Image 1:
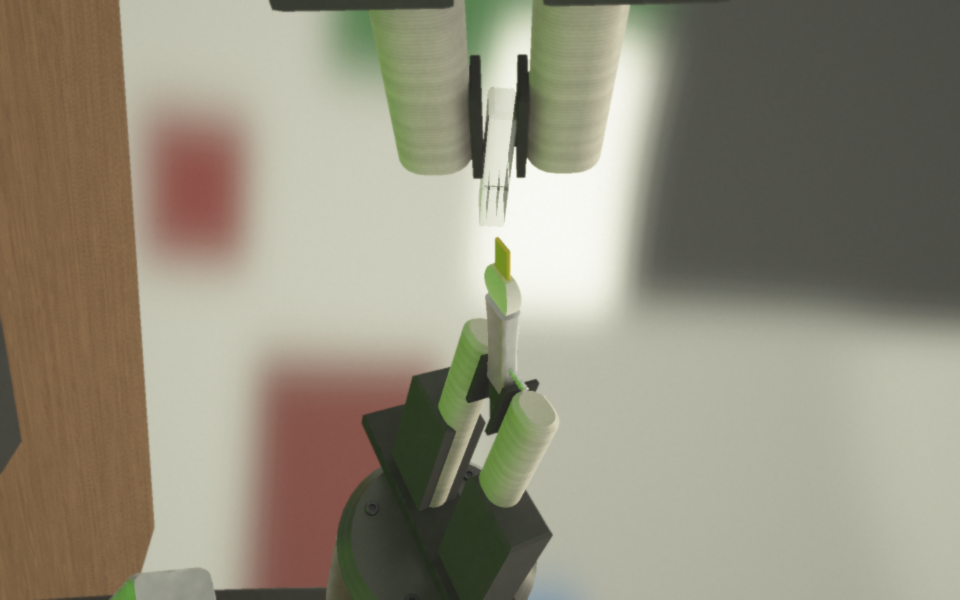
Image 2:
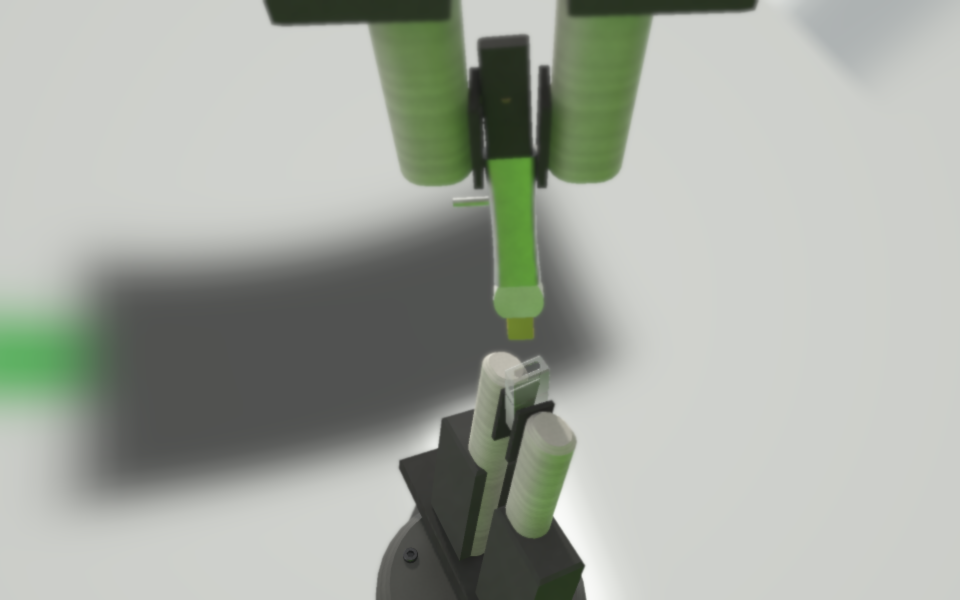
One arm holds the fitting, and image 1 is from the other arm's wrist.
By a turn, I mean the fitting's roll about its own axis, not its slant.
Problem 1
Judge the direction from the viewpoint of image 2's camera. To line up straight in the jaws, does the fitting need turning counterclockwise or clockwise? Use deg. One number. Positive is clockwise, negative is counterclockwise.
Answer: 0
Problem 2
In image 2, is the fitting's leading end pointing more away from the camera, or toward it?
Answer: away
